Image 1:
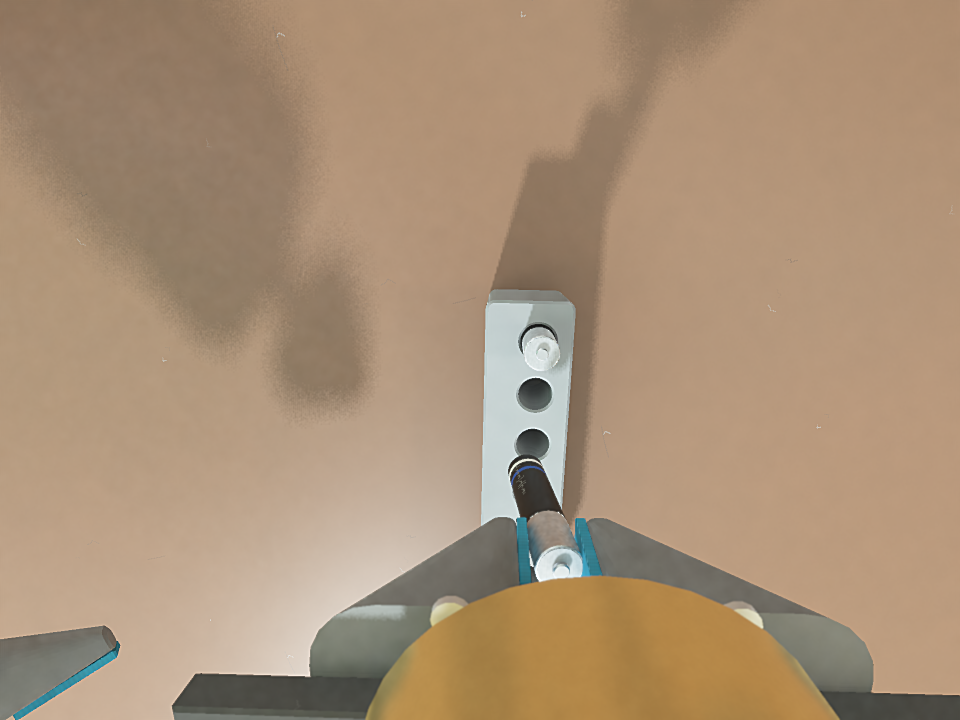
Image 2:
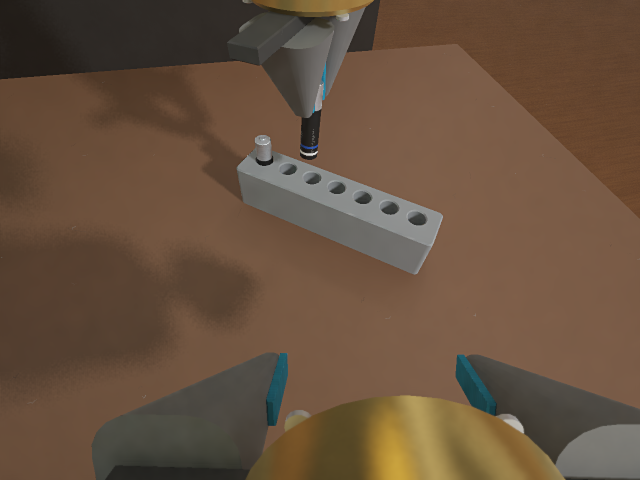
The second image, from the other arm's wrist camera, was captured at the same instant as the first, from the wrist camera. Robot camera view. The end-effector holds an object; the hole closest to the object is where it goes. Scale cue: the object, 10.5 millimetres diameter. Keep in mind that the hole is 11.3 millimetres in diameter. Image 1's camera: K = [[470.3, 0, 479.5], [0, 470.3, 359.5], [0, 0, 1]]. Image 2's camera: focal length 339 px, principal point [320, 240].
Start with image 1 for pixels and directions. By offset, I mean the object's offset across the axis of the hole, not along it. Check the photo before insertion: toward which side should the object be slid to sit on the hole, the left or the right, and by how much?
The right, 3.3 mm

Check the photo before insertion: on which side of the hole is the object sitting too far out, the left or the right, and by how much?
The left, 3.3 mm

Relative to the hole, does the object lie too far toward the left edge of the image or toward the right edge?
It lies too far toward the left edge.

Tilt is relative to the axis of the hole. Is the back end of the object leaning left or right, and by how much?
Right, 7°

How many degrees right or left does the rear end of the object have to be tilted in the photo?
7° left.

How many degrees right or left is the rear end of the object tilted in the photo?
7° right.

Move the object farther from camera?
Yes

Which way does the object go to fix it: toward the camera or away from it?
Away from the camera, 1.6 mm.
